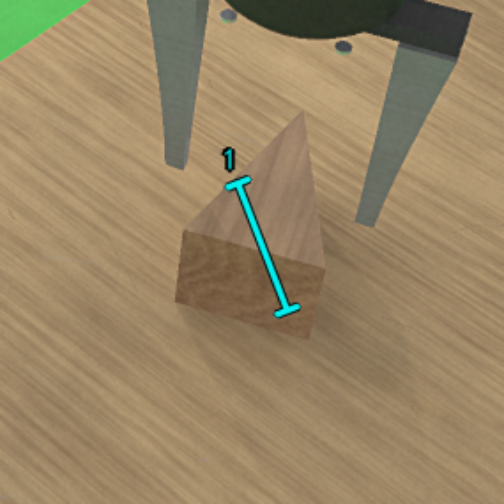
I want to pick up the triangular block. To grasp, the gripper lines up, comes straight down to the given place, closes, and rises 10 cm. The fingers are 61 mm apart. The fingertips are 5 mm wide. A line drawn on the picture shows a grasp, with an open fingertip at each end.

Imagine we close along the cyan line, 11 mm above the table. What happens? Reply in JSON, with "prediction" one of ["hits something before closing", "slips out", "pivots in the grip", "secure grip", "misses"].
{"prediction": "hits something before closing"}
